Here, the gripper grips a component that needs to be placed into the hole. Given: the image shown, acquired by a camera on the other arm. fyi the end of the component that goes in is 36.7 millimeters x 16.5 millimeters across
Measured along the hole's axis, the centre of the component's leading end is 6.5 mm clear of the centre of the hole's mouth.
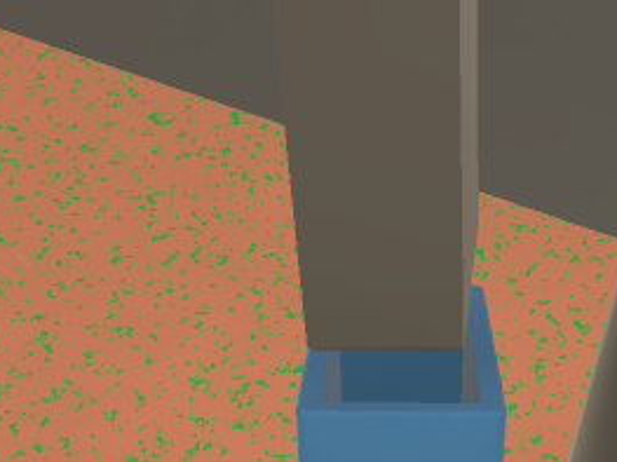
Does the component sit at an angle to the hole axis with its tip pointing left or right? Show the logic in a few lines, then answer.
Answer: Tip at (402, 287)
20 mm back along its center line: (393, 109)
If it were straight, that would be at (403, 106)
The difference has a component of 9.1 px left
At about 9.26 px/mm, that's 9.1 / 9.26 = 1.0 mm
Its back end leans asin(1.0 / 20) = 3° that way, so its tip points right
So: right
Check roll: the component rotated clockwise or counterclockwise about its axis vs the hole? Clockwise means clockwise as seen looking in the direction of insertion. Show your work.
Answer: Across its tip, its midline runs from (340, 287) to (464, 287)
Matched to the hole, that would run from (340, 289) to (464, 284)
So it's rolled about 6° clockwise
So: clockwise
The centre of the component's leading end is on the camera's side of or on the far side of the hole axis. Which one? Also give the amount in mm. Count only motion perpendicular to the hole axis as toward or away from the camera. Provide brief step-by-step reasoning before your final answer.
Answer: Tip at (402, 287), hole at (401, 339)
Gap along the axis ≈ 6.5 mm
Pushed straight in, it lands at (401, 339)
Its miss has a component of 0.1 px away from the camera
Scale that way ≈ 2.99 px/mm
Offset = 0.1 / 2.99 = 0.0 mm
So: 0.0 mm
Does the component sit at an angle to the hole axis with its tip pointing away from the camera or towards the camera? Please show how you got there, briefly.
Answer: If it were straight, the component would be seen about 72° from end-on
It's seen about 68° from end-on
Its back end leans 72 - 68 = 4° towards the camera, so its tip points away from the camera
So: away
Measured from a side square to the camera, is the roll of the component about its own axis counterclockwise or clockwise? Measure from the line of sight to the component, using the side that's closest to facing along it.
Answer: clockwise
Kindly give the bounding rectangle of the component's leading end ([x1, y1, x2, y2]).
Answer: [317, 235, 471, 351]
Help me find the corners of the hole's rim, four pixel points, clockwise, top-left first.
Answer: (338, 288), (465, 289), (481, 403), (321, 402)
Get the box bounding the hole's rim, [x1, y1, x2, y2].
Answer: [321, 288, 481, 403]
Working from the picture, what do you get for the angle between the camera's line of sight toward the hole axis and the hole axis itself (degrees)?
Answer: 69
